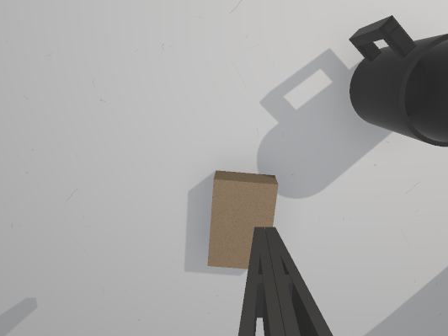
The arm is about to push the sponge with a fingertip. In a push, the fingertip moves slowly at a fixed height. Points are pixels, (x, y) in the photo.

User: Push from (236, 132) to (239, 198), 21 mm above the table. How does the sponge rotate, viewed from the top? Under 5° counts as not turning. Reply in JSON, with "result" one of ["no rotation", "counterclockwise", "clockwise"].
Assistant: {"result": "no rotation"}
